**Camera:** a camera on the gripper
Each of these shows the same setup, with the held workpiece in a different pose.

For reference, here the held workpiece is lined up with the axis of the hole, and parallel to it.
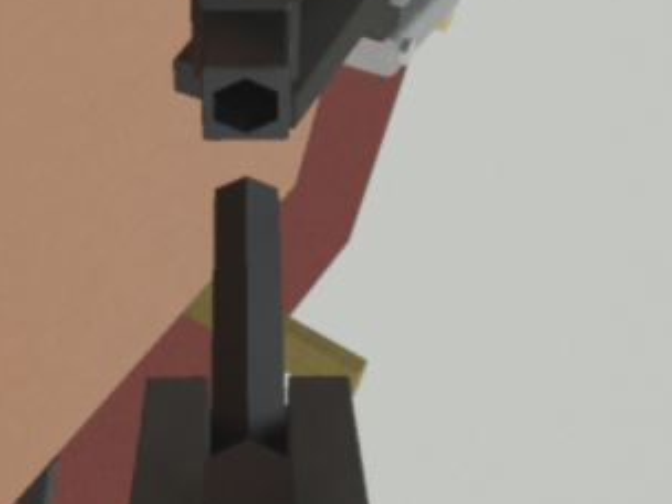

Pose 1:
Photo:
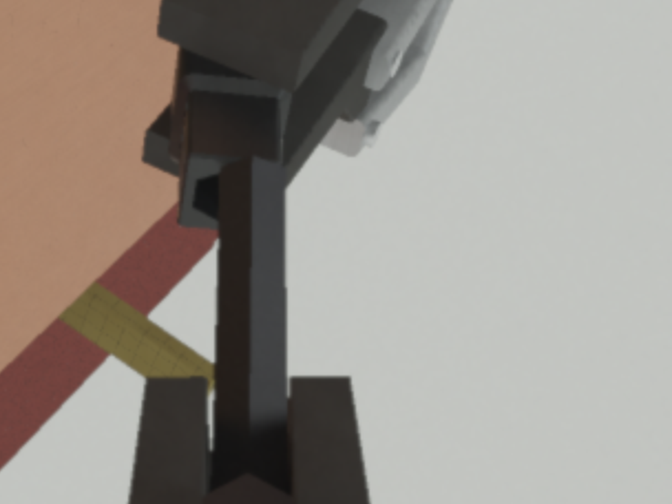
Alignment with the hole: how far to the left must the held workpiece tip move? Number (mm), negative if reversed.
2.9
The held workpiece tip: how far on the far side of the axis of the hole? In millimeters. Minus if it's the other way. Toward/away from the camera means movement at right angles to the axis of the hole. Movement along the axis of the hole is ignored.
-5.8
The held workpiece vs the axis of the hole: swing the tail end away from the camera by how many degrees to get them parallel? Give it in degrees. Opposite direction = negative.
-7.3
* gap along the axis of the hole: 2.2 mm

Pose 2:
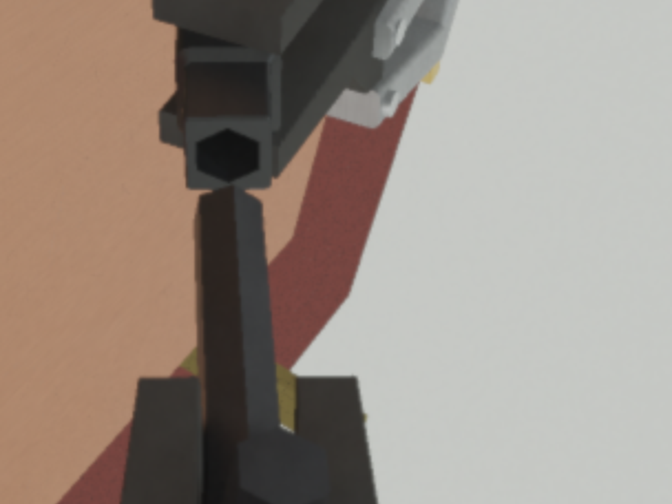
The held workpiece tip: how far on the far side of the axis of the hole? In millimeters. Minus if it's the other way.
-4.7
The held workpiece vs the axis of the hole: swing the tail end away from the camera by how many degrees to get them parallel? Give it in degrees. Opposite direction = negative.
0.6
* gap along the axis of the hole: 14.7 mm

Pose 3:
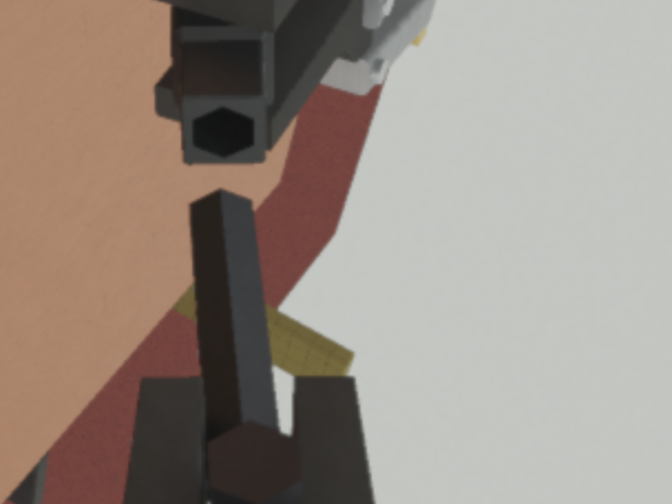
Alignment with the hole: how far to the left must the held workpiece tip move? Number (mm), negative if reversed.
-0.5
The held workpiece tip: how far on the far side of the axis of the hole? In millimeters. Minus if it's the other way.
-6.2
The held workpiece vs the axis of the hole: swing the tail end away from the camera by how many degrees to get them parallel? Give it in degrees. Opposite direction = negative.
4.3
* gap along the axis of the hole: 20.7 mm

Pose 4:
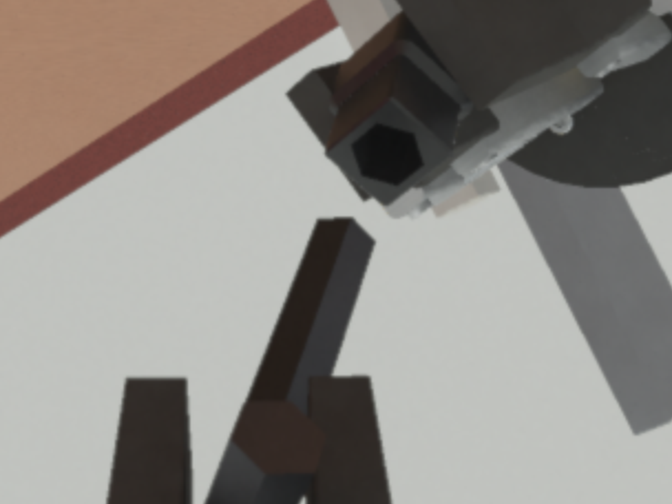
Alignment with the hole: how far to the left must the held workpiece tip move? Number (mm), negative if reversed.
-2.8
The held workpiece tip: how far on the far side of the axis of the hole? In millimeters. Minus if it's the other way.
5.2
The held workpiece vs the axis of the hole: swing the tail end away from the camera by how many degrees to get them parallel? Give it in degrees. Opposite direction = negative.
-1.2
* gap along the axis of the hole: 13.2 mm

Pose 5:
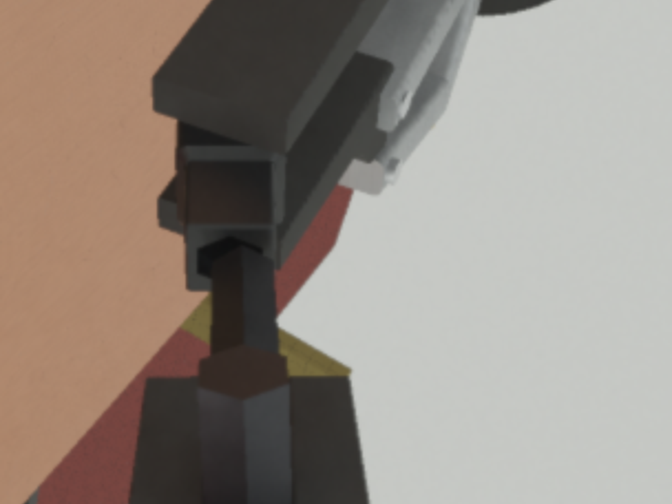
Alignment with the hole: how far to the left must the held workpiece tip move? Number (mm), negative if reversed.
1.7
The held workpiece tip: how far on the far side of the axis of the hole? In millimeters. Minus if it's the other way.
-0.5
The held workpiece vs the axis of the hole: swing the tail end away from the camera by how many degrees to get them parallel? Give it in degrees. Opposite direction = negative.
20.9
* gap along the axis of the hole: 2.7 mm

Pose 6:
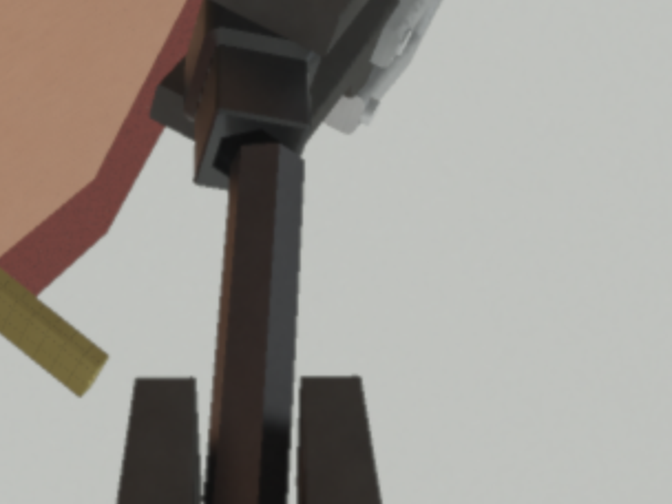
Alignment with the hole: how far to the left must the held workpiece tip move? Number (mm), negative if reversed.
2.0
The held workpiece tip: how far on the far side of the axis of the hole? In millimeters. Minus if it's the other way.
-1.5
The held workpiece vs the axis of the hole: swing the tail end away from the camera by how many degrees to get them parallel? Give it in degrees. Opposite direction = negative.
-13.1
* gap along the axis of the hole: 1.7 mm

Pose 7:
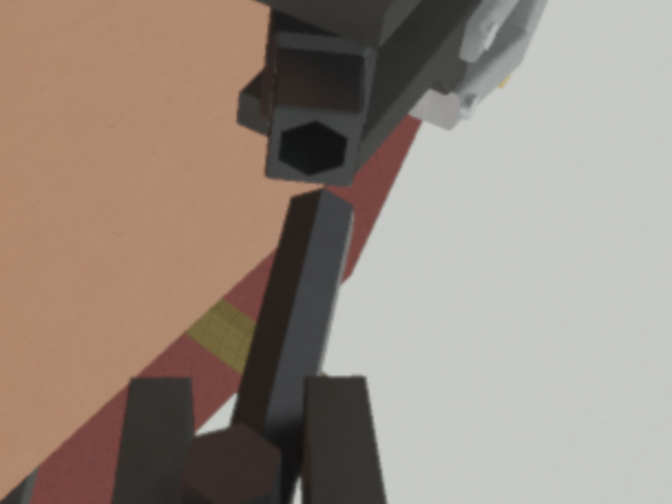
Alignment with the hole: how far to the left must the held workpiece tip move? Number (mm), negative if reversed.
1.6
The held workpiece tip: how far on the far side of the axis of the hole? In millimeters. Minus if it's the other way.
0.0
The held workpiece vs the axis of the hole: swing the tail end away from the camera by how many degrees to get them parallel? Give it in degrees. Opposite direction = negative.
1.7
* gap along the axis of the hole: 11.1 mm
